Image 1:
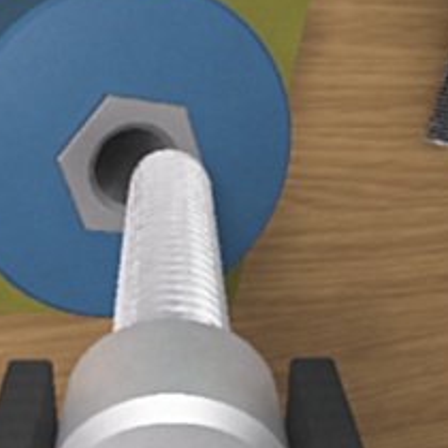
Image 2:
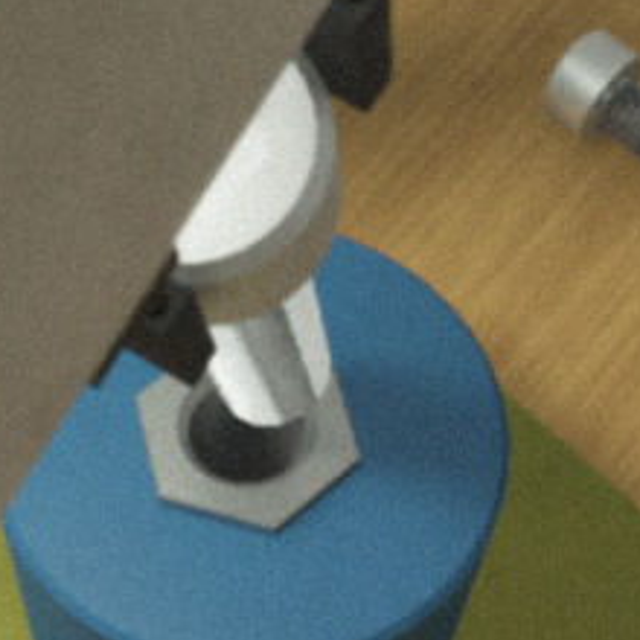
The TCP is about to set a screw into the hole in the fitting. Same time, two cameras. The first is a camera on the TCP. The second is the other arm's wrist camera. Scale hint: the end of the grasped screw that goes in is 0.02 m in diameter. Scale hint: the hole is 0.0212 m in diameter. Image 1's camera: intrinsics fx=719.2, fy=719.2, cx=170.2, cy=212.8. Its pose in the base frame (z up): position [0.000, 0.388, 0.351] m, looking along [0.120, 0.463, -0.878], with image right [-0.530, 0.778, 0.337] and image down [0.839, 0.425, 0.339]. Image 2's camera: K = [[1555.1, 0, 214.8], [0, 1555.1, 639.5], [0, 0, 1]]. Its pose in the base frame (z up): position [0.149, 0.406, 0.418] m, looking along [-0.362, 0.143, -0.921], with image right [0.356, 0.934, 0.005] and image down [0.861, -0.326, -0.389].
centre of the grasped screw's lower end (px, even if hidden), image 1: (170, 186)
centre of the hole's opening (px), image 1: (135, 169)
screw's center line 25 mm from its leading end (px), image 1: (170, 231)
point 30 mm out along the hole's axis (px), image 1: (174, 207)
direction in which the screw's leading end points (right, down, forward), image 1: [0.00, -0.43, 0.90]
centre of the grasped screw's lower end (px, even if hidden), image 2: (272, 370)
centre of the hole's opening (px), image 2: (247, 425)
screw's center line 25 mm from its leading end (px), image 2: (258, 330)
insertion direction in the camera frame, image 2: [0.00, 0.39, 0.92]
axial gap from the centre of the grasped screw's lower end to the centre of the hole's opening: 12.2 mm
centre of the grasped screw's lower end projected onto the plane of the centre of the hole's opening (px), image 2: (269, 407)
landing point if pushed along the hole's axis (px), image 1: (154, 171)
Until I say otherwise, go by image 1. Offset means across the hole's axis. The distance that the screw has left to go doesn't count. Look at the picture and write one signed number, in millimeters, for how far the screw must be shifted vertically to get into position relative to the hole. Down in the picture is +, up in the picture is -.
-1.3 mm
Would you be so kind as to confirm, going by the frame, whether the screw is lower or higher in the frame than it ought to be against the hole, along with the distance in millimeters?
Lower, 1.3 mm
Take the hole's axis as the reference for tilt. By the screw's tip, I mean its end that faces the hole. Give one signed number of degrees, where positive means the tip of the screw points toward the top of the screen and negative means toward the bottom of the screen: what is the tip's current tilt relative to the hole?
4
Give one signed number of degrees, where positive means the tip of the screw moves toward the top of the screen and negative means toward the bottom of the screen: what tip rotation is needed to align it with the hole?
-4
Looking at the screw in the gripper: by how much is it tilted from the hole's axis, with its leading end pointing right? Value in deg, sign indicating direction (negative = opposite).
+19
